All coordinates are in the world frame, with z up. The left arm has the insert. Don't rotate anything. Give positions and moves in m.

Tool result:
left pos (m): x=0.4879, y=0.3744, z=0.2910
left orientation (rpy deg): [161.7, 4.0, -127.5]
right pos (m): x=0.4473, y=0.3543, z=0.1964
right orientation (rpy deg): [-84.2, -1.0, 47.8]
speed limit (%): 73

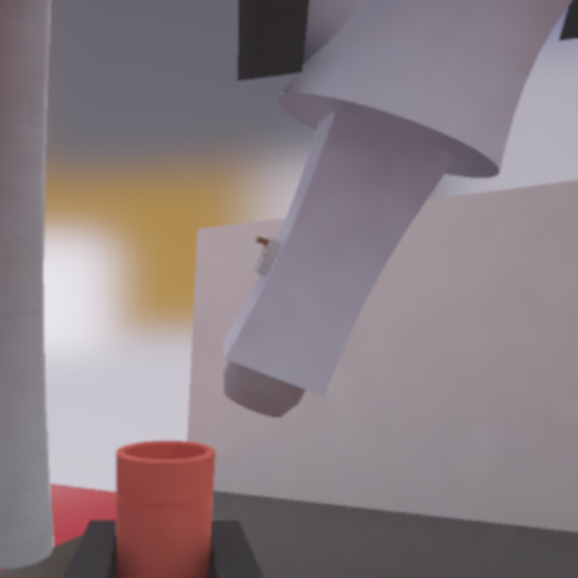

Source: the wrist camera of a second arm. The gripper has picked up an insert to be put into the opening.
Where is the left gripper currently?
x=0.4879, y=0.3744, z=0.2910
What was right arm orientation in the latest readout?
[-84.2, -1.0, 47.8]
